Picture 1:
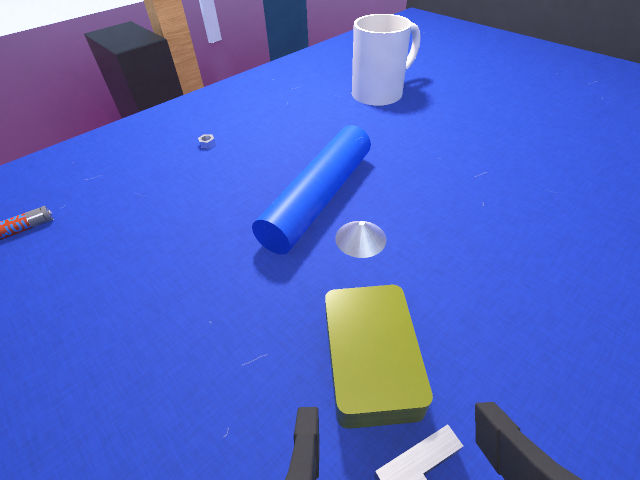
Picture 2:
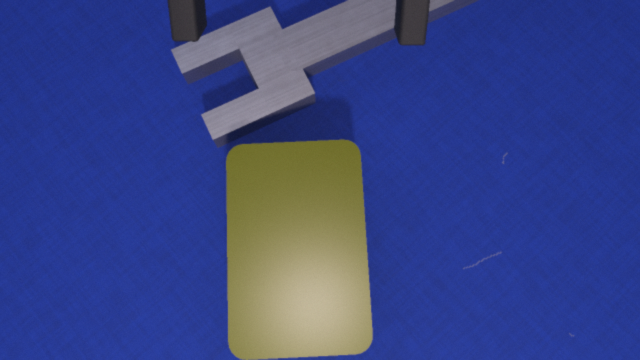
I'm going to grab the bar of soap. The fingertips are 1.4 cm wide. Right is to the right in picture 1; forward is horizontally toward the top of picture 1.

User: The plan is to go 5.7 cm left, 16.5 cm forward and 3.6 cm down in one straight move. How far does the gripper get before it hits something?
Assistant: All the way
